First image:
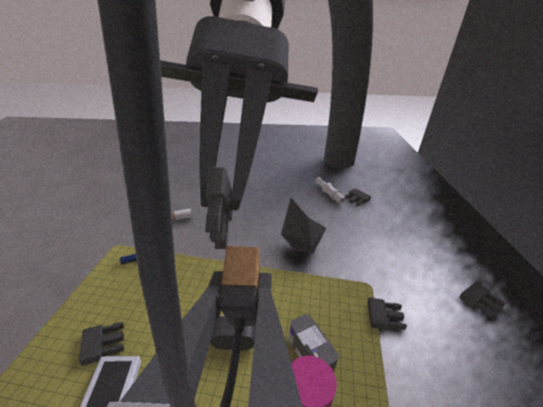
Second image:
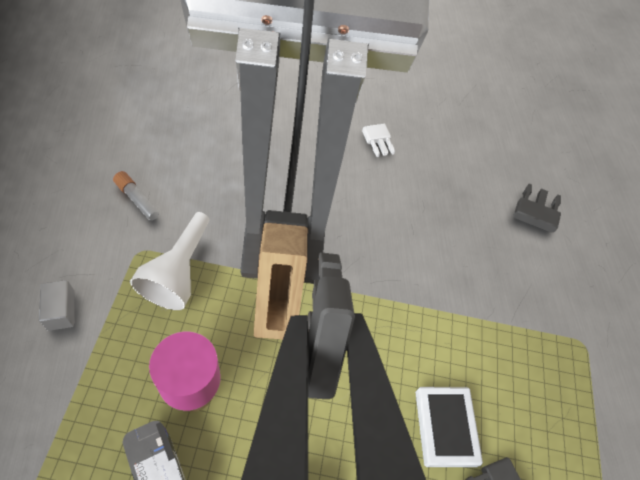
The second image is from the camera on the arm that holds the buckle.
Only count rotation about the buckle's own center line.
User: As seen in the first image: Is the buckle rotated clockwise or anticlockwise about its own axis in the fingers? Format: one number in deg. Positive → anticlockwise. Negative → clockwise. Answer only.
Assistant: 11
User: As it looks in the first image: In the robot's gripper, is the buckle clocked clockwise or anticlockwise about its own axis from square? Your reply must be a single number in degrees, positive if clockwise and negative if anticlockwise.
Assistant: -11
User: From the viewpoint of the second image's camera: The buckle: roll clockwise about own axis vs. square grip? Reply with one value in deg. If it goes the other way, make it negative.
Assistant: 11
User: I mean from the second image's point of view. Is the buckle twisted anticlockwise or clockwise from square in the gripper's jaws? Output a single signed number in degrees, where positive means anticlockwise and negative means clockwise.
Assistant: -11
